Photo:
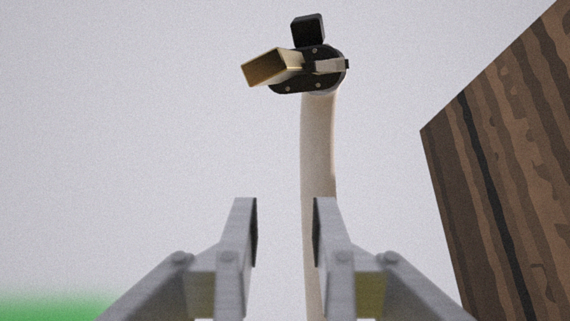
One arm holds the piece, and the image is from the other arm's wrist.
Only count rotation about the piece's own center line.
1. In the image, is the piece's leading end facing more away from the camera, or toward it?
Toward
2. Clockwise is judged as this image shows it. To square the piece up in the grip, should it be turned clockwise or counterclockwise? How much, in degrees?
Clockwise, 17°
